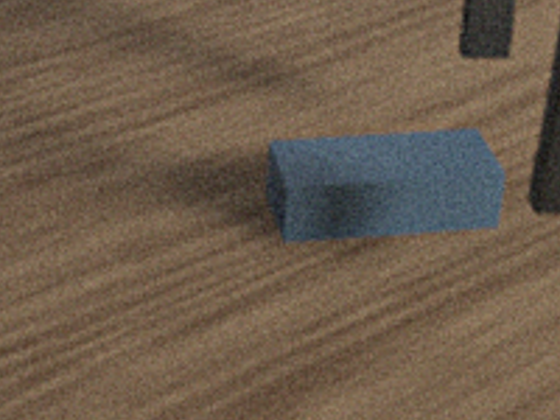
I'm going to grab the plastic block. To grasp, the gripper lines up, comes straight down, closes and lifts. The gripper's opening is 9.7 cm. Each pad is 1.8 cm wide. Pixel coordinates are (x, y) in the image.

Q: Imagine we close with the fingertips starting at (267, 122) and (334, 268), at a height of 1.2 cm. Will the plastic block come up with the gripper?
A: Yes.
